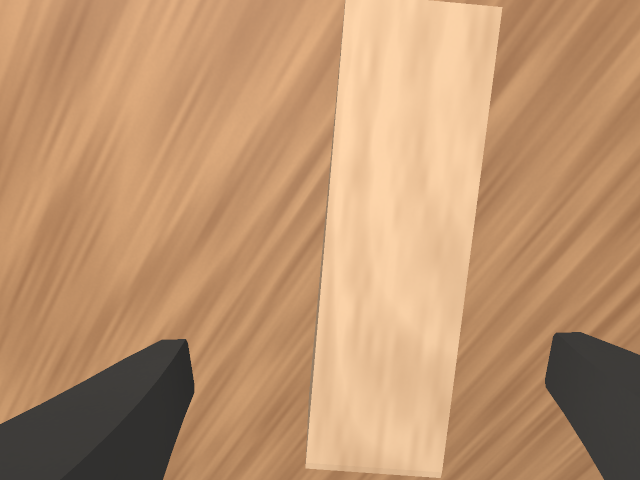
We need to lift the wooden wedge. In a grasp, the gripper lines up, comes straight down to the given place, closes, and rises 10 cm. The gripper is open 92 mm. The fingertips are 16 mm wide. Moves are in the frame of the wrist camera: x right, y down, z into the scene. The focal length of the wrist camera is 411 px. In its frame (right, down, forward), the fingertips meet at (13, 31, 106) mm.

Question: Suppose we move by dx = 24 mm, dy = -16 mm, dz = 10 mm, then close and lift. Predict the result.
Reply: It's held firmly, and lifts cleanly.

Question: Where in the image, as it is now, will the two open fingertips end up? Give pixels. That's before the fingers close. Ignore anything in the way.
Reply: (285, 295) and (612, 289)

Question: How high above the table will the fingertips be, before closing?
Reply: 5 mm

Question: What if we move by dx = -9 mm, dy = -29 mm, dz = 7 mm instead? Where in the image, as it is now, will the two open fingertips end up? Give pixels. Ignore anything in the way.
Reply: (167, 250) and (500, 243)

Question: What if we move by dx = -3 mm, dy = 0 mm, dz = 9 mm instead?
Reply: (191, 354) and (519, 348)
